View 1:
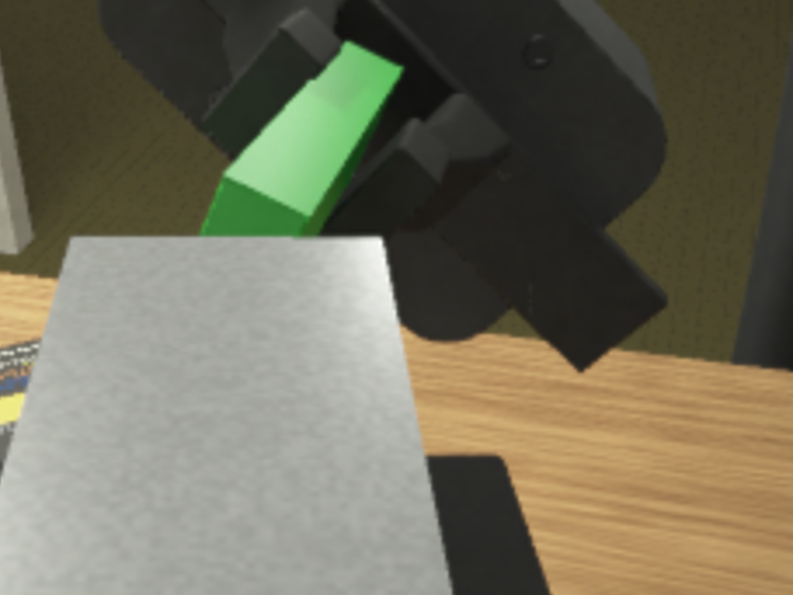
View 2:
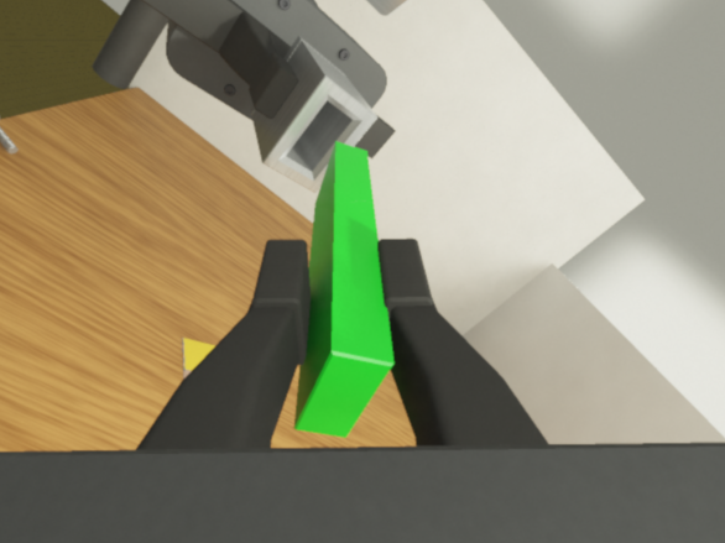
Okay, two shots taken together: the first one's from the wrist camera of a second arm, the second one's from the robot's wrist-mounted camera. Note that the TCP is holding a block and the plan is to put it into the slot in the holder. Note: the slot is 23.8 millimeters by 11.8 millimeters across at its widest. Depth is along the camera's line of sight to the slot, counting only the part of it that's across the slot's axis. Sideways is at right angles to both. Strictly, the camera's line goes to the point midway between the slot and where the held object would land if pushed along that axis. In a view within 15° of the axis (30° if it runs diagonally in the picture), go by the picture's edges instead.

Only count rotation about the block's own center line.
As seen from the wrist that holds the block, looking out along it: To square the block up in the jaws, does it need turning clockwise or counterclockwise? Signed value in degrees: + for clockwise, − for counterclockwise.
-19
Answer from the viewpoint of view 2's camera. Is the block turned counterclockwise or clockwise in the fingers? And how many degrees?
Clockwise, 19°
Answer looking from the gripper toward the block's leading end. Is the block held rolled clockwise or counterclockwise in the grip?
Clockwise
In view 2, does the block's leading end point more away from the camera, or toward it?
Away
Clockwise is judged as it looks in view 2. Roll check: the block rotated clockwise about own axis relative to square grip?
Yes
